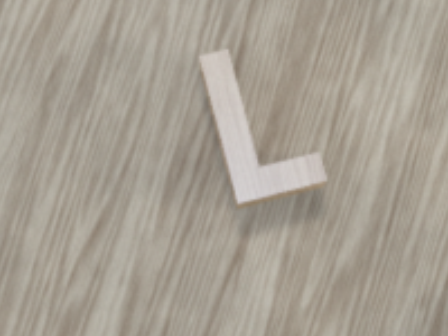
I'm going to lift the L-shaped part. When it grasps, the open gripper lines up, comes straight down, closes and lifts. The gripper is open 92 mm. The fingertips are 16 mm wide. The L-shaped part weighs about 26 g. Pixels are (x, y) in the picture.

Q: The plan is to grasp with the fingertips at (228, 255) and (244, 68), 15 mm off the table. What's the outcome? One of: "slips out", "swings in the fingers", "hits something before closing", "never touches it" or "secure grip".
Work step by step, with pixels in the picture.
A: Way in: a finger hits the L-shaped part at (227, 49).
Answer: hits something before closing
